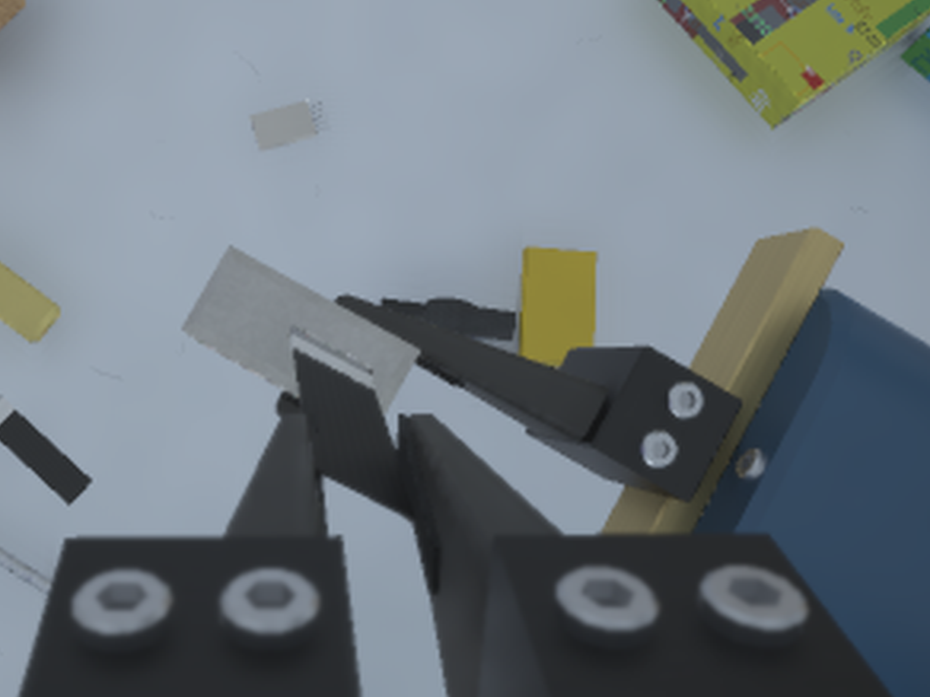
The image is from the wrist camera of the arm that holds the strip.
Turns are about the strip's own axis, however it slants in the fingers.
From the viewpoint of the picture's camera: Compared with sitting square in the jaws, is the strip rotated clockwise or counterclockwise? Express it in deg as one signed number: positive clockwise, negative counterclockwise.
29
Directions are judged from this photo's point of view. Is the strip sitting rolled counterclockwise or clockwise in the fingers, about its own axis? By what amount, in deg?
29° clockwise
